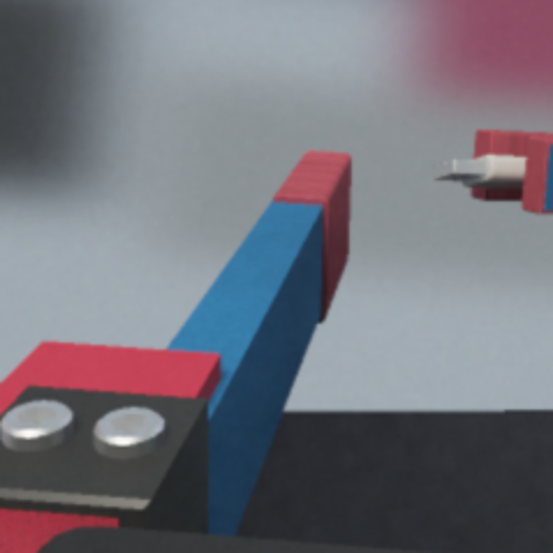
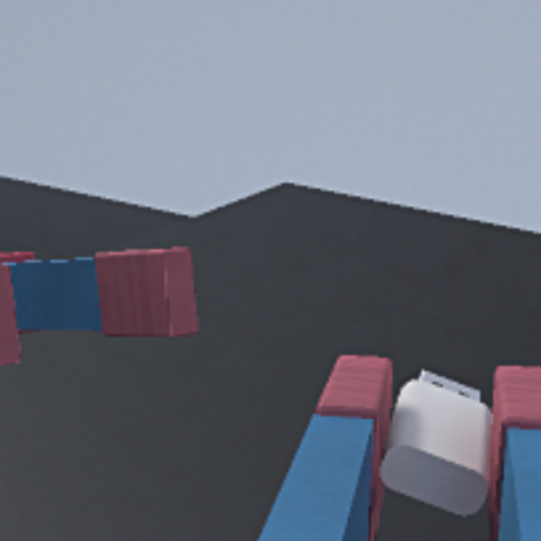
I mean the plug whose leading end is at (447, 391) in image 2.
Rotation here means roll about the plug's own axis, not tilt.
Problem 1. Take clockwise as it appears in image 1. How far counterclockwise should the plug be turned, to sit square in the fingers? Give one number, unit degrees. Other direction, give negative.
-17
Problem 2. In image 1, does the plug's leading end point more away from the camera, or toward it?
Toward
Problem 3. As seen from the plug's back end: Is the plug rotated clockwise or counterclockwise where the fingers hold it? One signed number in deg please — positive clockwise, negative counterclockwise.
17
